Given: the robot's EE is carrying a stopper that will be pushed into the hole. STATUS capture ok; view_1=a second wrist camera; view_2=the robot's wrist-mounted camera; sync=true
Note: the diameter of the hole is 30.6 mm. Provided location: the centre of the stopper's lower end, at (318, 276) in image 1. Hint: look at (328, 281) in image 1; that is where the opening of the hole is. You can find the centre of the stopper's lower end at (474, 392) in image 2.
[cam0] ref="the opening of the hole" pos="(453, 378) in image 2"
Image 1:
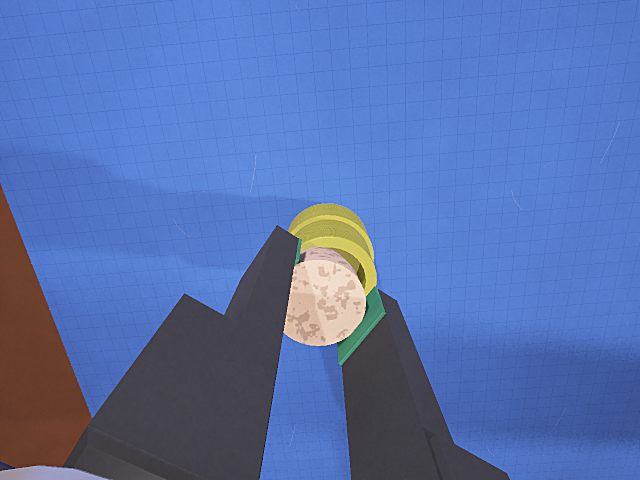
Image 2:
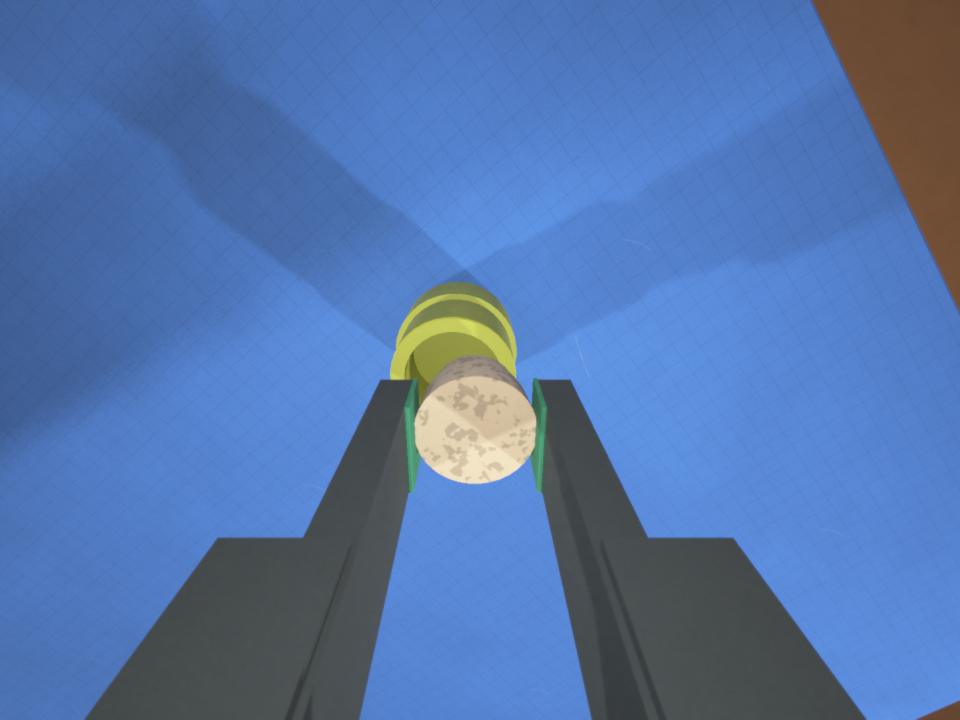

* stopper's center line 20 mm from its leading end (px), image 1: (318, 300)
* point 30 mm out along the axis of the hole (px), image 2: (447, 424)
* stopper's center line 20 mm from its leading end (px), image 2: (475, 427)
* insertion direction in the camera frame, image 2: [0.00, -0.34, 0.94]
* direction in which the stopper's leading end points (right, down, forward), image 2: [-0.02, -0.37, 0.93]
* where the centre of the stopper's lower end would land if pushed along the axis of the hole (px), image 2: (474, 384)
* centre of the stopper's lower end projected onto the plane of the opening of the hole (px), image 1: (318, 270)

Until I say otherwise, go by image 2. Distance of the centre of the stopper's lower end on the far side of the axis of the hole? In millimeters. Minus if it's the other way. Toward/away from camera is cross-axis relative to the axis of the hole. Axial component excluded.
2

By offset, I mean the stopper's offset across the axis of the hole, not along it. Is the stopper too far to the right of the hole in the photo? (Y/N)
Y

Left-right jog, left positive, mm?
7 mm

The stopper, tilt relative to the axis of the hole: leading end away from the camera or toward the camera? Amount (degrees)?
toward, 2°

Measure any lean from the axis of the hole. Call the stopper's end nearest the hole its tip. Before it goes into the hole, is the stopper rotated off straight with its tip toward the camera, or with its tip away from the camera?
It's rotated with its tip toward the camera.
